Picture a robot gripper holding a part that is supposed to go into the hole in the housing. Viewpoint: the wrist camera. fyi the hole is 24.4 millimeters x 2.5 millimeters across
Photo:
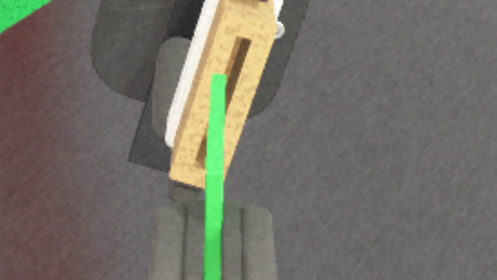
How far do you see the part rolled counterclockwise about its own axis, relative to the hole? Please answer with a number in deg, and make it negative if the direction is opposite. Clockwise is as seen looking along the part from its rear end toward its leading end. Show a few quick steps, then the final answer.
Across its leading end, its midline runs from (210, 145) to (224, 146)
Matched to the hole, that would run from (210, 144) to (223, 148)
So it's rolled about 16° counterclockwise
So: 16
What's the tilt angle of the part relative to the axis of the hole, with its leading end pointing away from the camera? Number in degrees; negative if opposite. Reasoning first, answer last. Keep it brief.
If it were straight, the part would be seen about 26° from end-on
It's seen about 26° from end-on
Its rear end leans 26 - 26 = 0°
So: 0
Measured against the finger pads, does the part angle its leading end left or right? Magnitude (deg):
right, 1 degree
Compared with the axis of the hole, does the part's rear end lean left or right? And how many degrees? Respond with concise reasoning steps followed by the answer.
Leading end at (217, 146)
30 mm back along its center line: (212, 249)
If it were straight, that would be at (214, 249)
The difference has a component of 1.7 px left
At about 7.88 px/mm, that's 1.7 / 7.88 = 0.2 mm
Its rear end leans asin(0.2 / 30) = 0° that way
So: 0 degrees
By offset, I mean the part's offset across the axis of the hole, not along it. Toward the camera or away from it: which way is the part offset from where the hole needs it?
Away
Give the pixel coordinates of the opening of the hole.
(221, 105)
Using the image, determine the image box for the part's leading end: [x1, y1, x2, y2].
[209, 73, 225, 214]
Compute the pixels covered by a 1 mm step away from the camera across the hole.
5.6
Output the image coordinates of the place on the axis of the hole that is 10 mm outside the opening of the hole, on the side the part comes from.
(220, 131)
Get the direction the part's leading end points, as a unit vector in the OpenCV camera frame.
[0.11, -0.40, 0.91]
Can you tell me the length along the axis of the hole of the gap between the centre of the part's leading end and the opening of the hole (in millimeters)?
11.1 mm
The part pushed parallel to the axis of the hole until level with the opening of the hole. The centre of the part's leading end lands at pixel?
(217, 116)
